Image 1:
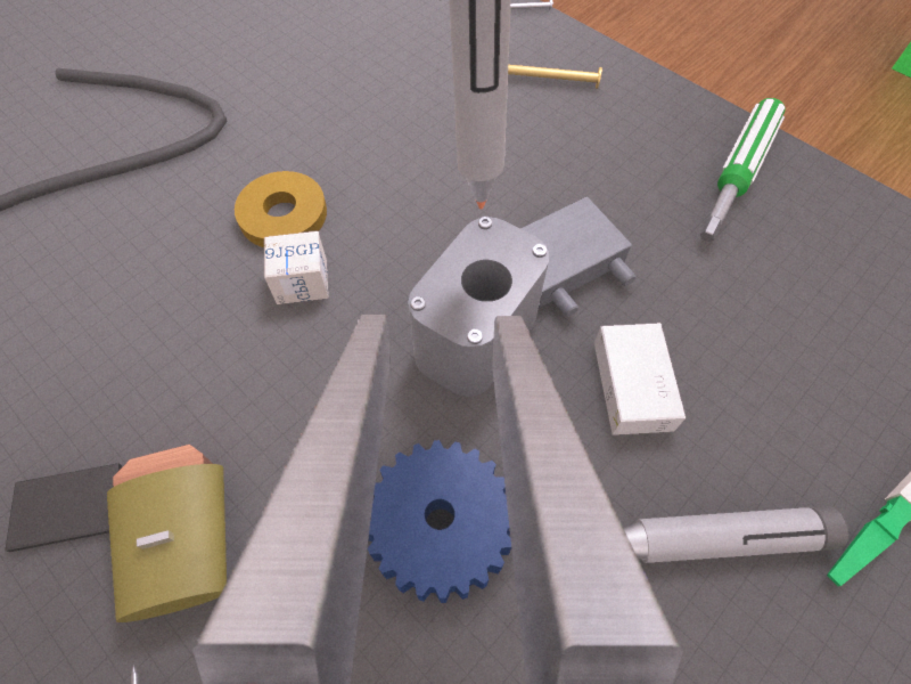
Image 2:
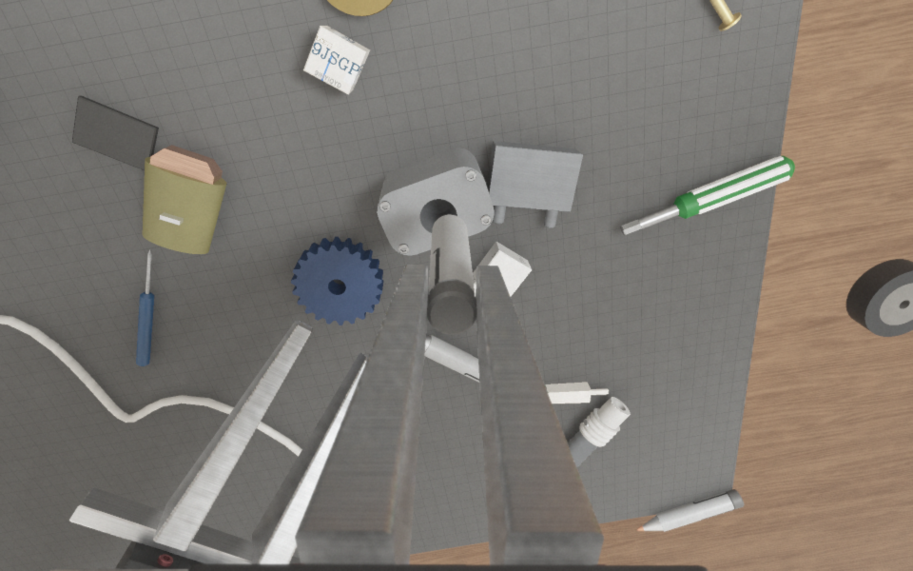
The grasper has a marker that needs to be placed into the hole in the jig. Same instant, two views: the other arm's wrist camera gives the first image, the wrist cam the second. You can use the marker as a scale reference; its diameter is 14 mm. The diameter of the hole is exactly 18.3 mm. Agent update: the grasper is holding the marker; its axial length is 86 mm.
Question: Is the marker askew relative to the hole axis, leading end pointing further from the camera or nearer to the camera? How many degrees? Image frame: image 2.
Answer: further, 1°
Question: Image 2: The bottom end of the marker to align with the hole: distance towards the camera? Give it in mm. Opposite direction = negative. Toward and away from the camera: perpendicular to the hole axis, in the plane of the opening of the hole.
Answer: -9.4
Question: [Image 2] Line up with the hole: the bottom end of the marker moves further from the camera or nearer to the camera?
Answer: further
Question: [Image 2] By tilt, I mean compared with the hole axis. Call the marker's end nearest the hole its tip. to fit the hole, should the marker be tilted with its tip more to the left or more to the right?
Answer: left
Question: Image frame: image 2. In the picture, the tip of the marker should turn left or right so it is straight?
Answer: left
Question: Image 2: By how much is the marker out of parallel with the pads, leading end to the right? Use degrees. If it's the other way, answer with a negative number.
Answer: -1
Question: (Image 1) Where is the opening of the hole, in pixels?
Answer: (486, 280)
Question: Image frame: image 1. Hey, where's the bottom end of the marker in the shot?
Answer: (481, 207)
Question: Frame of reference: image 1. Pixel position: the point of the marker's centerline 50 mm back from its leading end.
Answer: (480, 75)
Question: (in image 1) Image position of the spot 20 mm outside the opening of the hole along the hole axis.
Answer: (489, 244)
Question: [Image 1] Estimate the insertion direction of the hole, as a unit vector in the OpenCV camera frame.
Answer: [0.01, 0.49, 0.87]
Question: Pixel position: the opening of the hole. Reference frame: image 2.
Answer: (438, 217)
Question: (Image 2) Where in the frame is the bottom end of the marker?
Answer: (449, 216)
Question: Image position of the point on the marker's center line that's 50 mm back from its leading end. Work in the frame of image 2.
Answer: (450, 262)
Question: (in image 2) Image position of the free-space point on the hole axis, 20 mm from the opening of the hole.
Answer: (440, 232)
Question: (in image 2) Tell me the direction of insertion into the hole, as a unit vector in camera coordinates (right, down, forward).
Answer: [-0.06, -0.46, 0.88]
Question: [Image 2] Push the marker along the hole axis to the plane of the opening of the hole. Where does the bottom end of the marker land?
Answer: (446, 197)
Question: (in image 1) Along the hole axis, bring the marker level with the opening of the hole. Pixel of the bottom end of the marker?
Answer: (478, 257)
